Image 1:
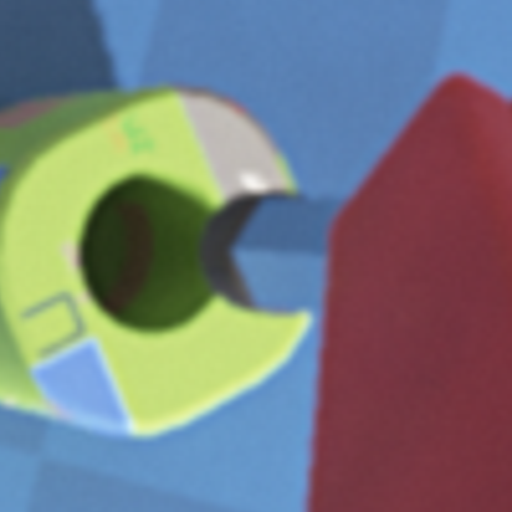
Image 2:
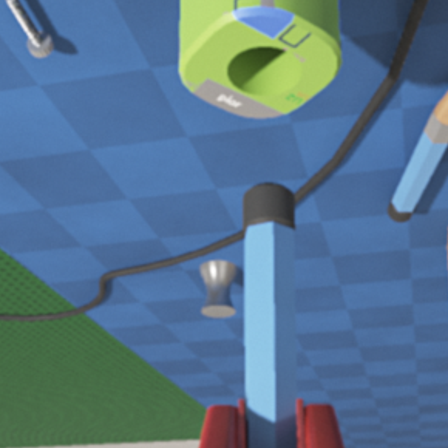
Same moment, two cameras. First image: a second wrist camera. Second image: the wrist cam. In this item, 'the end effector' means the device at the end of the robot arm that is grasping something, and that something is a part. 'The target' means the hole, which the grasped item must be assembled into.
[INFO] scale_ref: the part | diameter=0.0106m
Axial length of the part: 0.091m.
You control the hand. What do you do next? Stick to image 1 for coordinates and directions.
It's lined up and straight, so guide it straight in.
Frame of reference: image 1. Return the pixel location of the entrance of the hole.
(153, 251)
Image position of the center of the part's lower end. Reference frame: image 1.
(251, 251)
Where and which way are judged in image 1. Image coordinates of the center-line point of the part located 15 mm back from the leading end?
(316, 256)
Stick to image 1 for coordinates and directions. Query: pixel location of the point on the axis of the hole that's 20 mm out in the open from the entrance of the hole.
(223, 256)
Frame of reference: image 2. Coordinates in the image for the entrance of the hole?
(264, 72)
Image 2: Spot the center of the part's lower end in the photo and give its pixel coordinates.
(268, 193)
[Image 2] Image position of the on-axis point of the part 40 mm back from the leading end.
(270, 382)
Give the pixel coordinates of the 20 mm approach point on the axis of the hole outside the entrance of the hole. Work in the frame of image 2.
(265, 155)
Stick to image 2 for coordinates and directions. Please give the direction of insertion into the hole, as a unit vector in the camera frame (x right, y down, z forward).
[-0.01, -0.97, 0.25]
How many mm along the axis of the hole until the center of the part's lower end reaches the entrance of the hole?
28.3 mm
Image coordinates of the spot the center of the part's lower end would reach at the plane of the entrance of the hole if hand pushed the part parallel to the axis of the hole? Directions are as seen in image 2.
(267, 73)
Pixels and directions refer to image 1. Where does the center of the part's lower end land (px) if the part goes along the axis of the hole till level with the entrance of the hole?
(149, 244)
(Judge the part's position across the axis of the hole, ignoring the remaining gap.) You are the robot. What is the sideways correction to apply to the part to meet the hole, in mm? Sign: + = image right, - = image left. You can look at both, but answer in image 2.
-0.7 mm
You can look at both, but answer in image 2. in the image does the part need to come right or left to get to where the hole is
left
